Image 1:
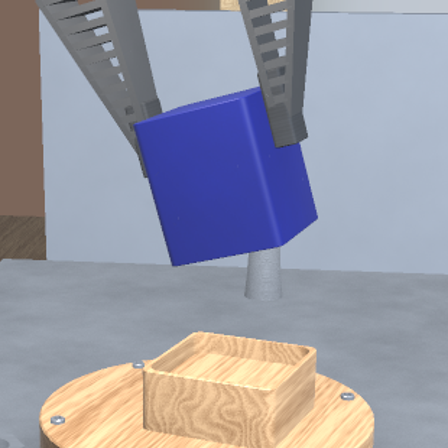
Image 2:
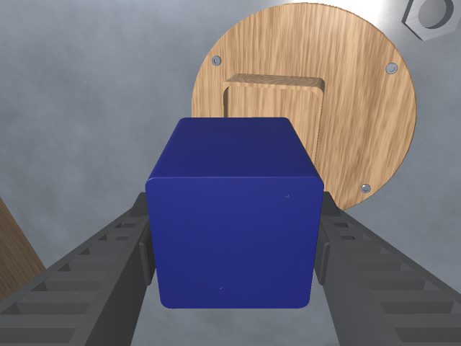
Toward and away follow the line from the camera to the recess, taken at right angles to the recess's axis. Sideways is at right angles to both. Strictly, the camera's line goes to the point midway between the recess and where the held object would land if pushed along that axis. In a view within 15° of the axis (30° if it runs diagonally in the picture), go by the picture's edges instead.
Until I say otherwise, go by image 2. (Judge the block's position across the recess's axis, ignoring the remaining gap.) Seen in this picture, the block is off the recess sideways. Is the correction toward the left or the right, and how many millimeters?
Toward the right, 6.1 mm
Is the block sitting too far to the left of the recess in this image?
Yes
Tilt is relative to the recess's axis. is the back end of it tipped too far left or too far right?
right
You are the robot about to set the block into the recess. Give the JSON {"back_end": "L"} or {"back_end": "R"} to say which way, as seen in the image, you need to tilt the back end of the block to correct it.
{"back_end": "L"}
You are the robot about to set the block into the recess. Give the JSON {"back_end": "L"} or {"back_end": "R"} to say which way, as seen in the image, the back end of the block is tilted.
{"back_end": "R"}
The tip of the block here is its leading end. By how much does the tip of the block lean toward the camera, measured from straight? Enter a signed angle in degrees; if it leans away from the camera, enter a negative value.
-9°
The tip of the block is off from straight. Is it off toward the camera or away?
away
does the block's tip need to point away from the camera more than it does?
no
